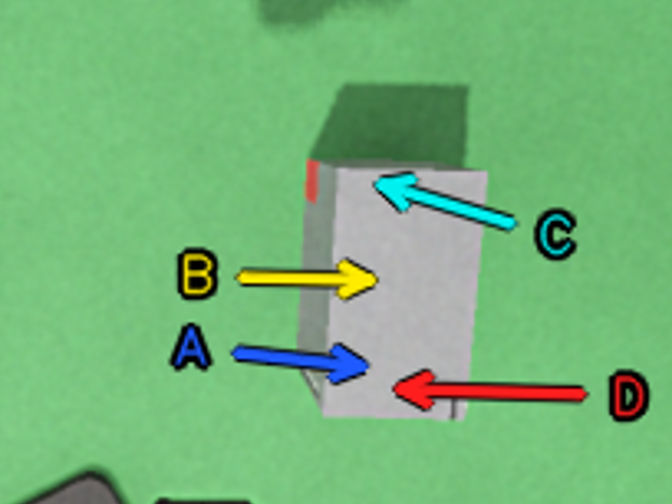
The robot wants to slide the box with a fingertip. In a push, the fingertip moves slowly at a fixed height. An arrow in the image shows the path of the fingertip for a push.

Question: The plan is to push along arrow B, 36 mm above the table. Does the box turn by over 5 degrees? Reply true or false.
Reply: false
